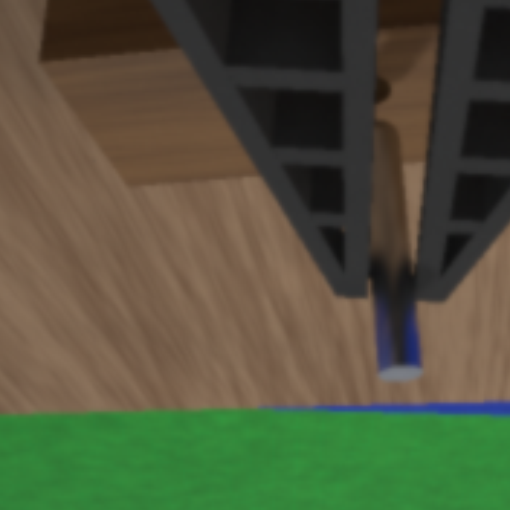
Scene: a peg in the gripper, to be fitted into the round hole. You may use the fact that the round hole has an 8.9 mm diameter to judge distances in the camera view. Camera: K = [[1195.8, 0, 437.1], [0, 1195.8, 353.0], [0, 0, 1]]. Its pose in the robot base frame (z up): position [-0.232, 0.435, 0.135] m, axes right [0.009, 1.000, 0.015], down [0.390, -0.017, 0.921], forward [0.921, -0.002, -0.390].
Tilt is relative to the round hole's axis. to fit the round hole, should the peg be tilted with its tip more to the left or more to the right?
right

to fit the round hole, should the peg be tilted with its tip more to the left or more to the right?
right

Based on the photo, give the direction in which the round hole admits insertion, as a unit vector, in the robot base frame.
[0.00, 0.00, -1.00]

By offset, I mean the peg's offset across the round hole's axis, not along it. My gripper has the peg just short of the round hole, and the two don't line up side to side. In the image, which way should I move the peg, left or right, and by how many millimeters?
Left, 2 mm

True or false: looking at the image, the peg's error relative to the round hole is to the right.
True

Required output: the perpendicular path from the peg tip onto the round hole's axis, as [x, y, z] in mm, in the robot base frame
[0.0, -2.3, 0.0]

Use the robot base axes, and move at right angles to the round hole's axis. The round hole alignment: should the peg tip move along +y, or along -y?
-y
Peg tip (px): (377, 123)
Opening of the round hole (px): (364, 90)
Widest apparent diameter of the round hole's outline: 55 px
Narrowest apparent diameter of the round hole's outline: 32 px
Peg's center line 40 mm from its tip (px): (399, 355)
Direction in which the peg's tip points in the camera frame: [-0.10, -0.93, 0.35]
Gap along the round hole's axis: 6 mm
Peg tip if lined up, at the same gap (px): (363, 123)
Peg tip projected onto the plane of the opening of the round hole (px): (378, 89)
